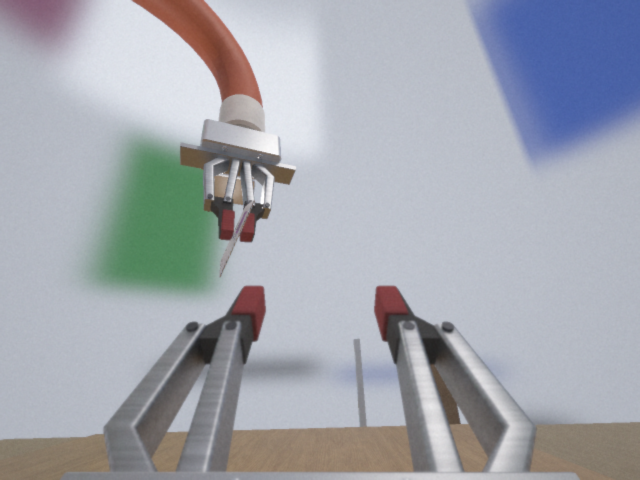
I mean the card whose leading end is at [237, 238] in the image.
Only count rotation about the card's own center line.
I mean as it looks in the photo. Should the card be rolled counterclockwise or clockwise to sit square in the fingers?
Counterclockwise
